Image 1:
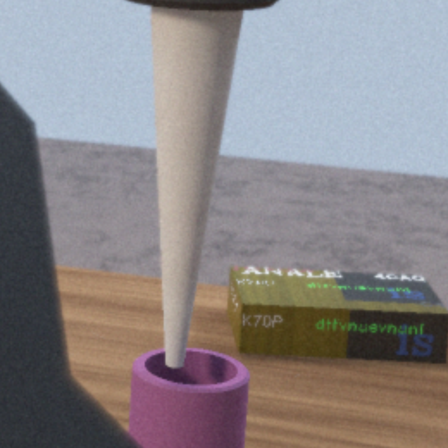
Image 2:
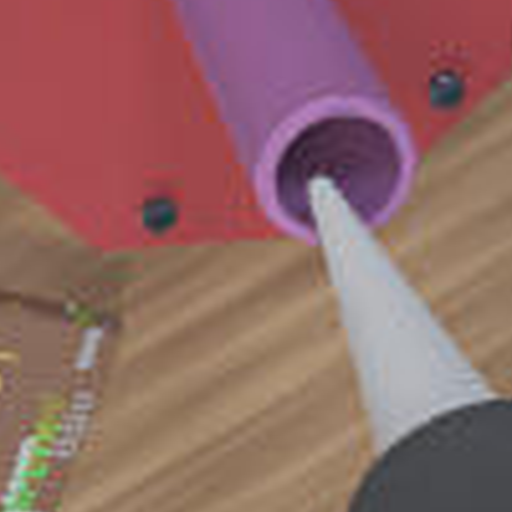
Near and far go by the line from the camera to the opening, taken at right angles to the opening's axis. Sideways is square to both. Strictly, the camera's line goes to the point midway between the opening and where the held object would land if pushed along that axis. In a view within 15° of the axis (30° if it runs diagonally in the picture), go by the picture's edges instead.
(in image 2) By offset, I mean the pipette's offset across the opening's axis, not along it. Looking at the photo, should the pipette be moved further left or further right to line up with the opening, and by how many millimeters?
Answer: Further right, 2.1 mm
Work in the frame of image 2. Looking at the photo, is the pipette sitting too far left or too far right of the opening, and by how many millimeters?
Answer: Too far left, 2.1 mm
